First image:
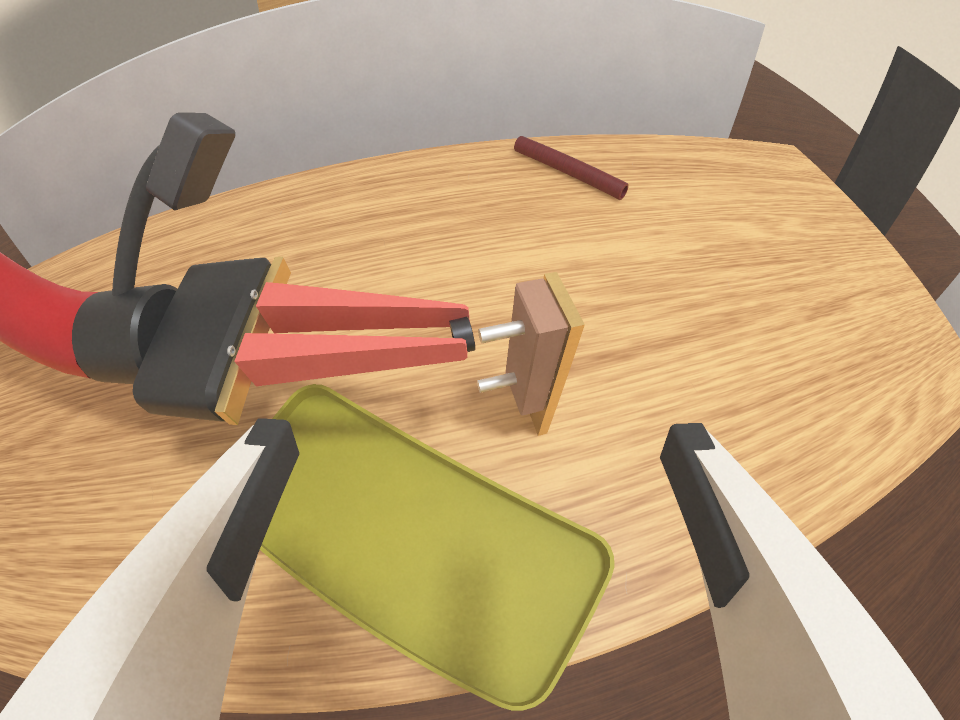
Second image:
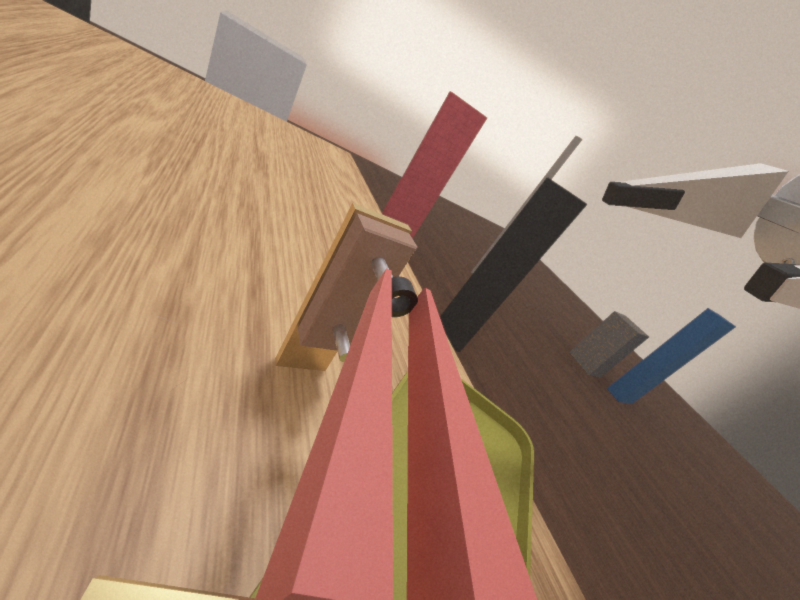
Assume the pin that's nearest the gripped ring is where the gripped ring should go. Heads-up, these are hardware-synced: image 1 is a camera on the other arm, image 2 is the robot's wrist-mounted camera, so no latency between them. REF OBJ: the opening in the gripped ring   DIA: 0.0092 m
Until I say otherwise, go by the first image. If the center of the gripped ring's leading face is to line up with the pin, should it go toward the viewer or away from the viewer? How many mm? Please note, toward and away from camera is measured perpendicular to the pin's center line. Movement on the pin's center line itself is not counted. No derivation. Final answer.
away, 2 mm

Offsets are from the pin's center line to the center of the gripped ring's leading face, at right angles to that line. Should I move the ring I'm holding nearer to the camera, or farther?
I should move it farther.

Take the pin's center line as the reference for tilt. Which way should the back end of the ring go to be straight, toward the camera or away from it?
Toward the camera, by 4°.

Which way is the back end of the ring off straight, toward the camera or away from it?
Away from the camera, by 4°.

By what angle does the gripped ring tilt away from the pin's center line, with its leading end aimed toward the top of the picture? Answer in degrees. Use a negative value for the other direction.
1

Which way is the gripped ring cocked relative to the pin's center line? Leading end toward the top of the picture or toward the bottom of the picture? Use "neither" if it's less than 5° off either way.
neither

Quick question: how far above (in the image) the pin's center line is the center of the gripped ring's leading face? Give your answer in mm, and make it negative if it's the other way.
2

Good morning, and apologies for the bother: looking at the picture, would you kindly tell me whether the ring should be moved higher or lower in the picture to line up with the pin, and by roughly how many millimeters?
Lower, by 2 mm
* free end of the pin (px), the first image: (480, 336)
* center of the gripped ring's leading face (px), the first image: (471, 333)
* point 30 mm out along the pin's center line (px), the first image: (414, 350)
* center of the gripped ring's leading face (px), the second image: (394, 290)
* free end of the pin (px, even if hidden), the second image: (390, 289)
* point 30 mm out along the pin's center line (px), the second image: (413, 340)
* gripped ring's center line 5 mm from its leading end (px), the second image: (397, 298)
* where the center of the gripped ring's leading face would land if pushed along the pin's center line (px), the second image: (391, 284)
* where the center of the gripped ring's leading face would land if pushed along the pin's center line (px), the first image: (479, 331)
